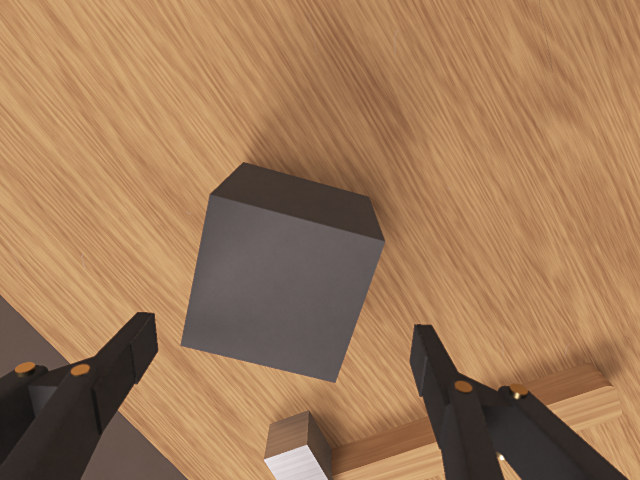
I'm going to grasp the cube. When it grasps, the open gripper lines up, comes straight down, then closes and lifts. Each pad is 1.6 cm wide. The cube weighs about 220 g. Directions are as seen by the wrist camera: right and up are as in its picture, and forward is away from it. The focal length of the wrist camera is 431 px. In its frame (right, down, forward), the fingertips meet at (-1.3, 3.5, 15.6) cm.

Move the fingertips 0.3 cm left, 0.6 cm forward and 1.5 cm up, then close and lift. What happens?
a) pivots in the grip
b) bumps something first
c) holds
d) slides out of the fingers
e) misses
c

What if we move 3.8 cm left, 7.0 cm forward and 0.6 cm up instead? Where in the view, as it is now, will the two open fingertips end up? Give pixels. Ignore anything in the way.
(134, 292) and (309, 300)

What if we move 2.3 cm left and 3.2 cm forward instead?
(131, 316) and (343, 325)

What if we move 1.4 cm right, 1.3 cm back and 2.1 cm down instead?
(184, 404) and (461, 416)

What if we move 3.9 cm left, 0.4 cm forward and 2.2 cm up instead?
(55, 269) and (304, 280)

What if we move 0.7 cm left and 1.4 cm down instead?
(138, 370) and (393, 381)

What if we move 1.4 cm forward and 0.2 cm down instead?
(170, 329) and (403, 339)

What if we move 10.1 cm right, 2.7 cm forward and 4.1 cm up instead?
(420, 221) and (636, 230)
